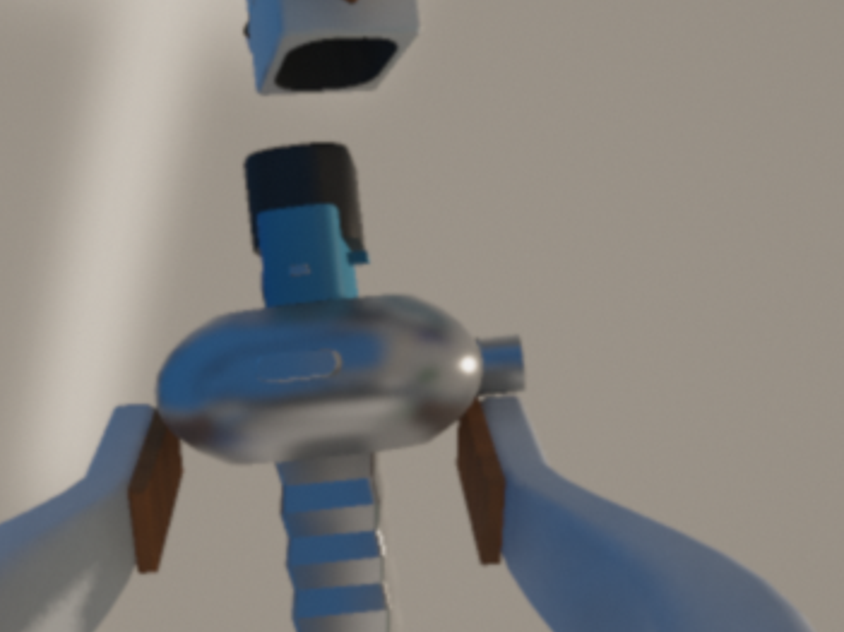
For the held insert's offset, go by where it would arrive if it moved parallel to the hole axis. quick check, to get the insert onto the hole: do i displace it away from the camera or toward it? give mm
toward the camera, 4 mm
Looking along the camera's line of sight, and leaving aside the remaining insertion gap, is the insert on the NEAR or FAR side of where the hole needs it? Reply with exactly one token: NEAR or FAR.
FAR
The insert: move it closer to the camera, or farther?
Closer
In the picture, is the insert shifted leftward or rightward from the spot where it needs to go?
It's shifted leftward.
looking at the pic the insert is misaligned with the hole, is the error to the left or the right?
to the left
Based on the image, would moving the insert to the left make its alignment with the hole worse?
Yes
